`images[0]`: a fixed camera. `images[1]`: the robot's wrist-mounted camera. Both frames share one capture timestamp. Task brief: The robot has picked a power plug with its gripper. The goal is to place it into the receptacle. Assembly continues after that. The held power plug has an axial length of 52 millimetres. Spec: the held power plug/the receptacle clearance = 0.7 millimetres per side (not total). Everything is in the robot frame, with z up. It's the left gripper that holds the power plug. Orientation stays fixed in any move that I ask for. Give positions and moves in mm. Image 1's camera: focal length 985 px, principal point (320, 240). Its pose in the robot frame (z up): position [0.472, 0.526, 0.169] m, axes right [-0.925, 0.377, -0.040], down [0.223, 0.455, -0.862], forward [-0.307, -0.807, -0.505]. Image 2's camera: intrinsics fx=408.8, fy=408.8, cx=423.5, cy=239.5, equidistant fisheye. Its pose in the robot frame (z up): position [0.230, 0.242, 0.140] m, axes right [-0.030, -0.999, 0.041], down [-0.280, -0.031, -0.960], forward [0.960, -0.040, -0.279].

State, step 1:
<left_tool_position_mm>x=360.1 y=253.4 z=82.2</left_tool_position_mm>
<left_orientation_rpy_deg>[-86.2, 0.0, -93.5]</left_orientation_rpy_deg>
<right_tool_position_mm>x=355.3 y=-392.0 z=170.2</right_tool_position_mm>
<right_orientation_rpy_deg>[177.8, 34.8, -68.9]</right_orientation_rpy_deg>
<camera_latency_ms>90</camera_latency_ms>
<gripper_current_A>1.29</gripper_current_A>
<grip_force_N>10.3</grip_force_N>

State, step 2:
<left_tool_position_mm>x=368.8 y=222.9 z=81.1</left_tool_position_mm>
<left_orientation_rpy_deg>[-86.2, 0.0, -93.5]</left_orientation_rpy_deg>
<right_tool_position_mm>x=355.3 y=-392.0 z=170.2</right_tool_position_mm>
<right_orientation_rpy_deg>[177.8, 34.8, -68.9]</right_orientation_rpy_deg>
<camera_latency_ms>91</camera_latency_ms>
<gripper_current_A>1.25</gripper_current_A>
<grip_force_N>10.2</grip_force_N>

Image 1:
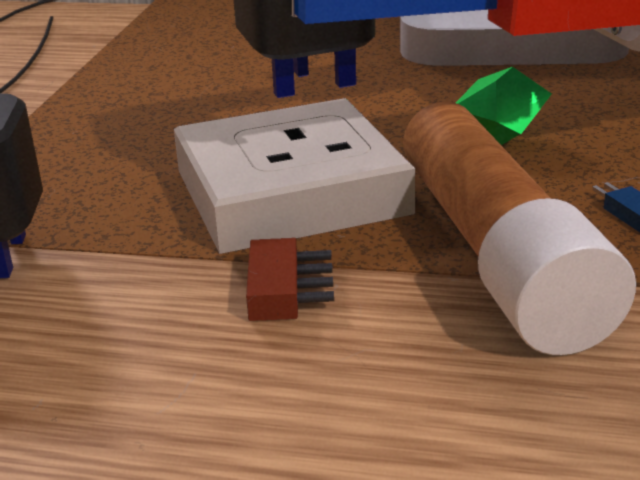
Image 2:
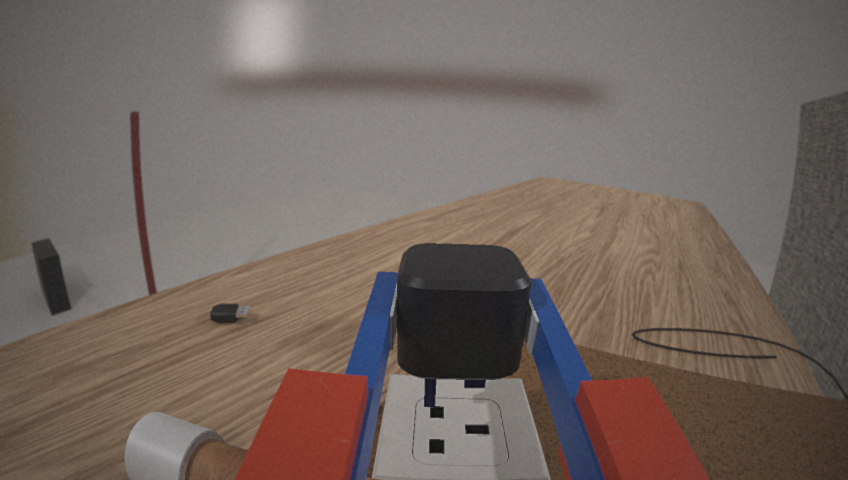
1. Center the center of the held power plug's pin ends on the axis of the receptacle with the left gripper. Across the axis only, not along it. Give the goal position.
x=370.6 y=218.8 z=81.1

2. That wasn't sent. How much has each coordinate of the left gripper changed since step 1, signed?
x=8.7 y=-30.5 z=-1.1
